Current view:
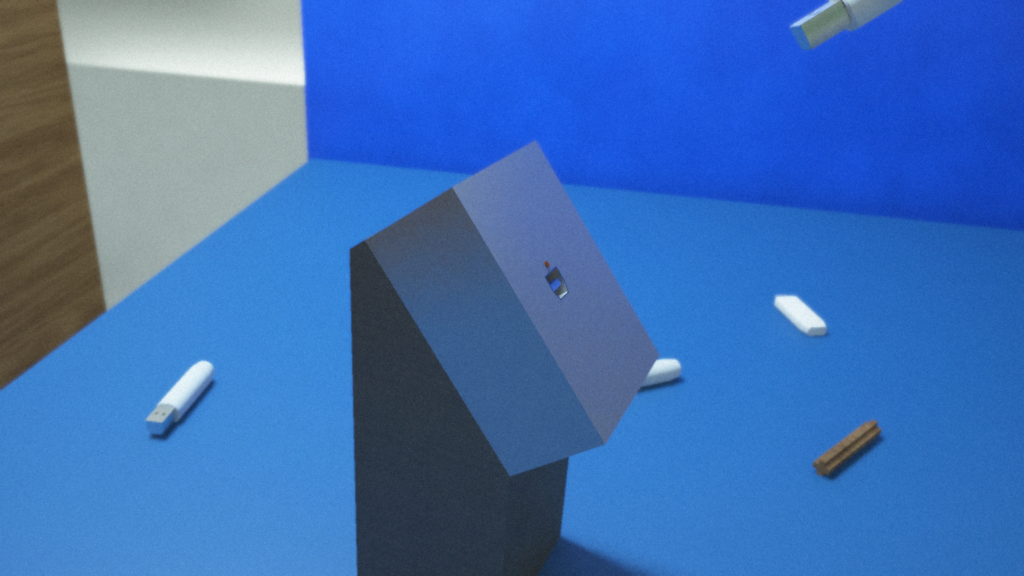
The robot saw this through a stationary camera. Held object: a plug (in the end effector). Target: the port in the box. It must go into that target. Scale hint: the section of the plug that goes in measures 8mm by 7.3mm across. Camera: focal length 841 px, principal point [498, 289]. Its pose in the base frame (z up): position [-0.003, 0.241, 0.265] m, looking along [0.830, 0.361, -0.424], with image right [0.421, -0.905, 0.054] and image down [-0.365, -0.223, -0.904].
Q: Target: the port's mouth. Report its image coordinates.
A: [557, 283]
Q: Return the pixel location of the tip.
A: [800, 38]
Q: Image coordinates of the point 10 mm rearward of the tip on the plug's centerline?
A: [834, 17]
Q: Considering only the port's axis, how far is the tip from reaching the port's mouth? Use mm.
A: 86.5 mm
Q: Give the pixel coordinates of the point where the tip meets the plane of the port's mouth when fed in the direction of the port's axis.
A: [544, 183]
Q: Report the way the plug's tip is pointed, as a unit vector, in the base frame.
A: [-0.45, 0.70, -0.56]
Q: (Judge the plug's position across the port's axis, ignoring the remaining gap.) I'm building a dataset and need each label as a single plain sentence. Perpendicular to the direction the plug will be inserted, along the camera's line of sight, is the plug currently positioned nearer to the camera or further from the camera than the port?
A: It is positioned further from the camera.
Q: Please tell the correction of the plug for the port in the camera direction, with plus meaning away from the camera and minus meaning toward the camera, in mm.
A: -22.4 mm
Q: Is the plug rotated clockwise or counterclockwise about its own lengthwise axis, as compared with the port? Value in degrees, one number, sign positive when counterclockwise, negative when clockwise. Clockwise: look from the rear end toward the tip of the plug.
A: 6.5
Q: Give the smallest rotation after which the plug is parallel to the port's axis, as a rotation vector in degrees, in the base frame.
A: [1, -16, -21]
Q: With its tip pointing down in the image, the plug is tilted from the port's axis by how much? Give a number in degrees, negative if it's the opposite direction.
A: 3.7
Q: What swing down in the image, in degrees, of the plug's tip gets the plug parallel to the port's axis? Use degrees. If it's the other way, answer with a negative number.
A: -3.7
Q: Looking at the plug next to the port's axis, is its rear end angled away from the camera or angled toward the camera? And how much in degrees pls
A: 26.3° away
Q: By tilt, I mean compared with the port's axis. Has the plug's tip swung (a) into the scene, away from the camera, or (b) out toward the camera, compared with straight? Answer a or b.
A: b
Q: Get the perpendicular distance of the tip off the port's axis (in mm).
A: 36.8
